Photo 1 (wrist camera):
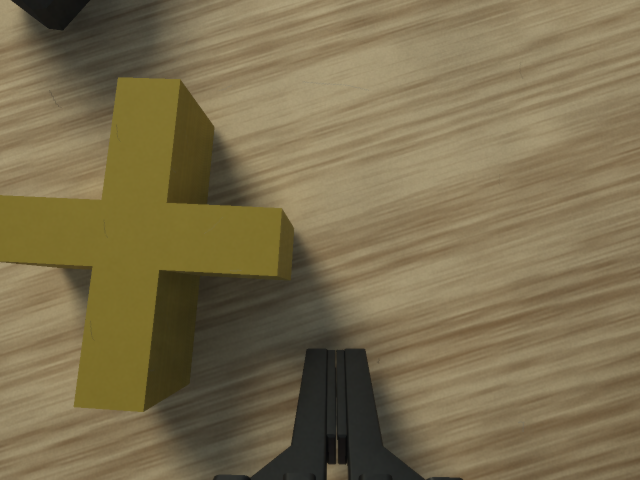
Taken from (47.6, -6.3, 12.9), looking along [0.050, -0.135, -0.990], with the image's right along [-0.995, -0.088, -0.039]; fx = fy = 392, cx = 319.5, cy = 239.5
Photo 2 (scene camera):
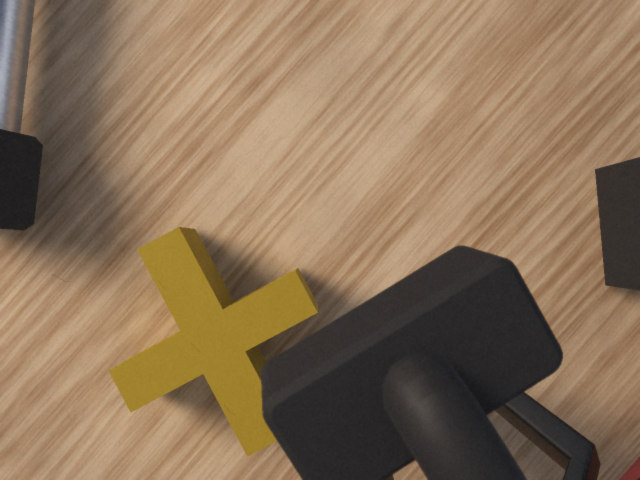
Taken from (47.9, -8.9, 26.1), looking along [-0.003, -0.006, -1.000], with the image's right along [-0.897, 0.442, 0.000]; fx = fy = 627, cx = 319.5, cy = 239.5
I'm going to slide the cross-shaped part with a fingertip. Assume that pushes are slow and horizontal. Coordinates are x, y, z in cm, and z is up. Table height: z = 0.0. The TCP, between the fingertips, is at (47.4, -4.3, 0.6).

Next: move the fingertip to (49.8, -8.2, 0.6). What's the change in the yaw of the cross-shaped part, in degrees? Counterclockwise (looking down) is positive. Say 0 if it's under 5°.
17
